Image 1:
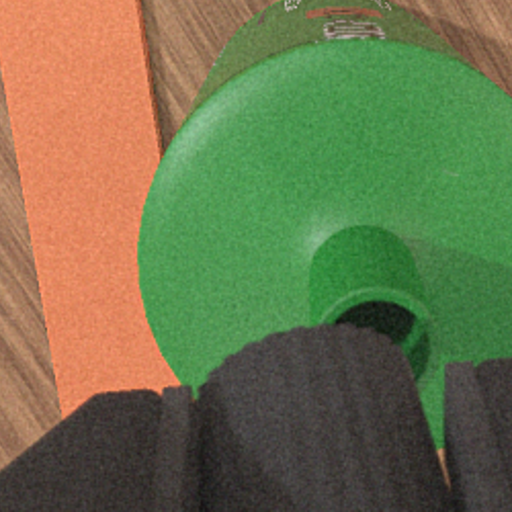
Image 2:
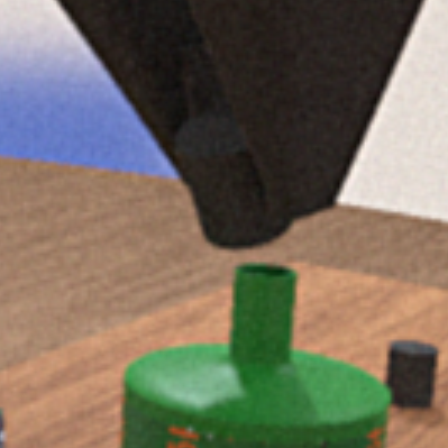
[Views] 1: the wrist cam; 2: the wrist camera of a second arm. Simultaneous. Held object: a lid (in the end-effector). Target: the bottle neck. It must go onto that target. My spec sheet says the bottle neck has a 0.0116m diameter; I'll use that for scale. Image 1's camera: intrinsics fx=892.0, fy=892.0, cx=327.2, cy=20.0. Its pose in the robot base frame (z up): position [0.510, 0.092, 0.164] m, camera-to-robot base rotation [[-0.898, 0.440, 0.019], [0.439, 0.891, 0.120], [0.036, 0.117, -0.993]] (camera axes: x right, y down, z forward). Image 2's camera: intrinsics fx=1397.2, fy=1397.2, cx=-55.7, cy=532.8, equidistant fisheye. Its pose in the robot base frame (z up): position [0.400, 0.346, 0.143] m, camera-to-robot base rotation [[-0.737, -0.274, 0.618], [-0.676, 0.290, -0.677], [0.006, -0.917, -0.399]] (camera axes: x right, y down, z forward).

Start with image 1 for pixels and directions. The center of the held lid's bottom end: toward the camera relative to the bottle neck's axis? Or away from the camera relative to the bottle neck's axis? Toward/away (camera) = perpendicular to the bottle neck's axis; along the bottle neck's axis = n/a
Toward

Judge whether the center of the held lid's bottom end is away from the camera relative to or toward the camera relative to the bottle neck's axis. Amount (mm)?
Toward, 0.7 mm

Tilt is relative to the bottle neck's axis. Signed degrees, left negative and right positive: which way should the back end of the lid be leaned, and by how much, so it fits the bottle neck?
-7°

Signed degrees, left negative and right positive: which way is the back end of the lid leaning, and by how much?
+7°

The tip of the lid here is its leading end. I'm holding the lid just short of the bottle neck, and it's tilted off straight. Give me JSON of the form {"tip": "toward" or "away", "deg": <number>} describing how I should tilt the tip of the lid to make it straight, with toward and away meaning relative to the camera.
{"tip": "away", "deg": 28}

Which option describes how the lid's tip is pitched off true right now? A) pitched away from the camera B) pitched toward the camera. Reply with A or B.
B
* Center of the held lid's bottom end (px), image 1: x=303, y=396
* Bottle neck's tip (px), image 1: x=376, y=351
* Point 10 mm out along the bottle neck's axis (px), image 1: x=388, y=413
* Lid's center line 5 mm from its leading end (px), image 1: x=315, y=455
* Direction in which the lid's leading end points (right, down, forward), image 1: [-0.20, -0.54, 0.81]
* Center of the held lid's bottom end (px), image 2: x=249, y=222
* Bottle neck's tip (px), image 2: x=266, y=269
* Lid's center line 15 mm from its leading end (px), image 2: x=229, y=153
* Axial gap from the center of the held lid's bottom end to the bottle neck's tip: 7.4 mm
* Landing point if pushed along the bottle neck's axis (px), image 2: x=246, y=261
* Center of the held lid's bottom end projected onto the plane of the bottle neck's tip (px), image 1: x=302, y=351
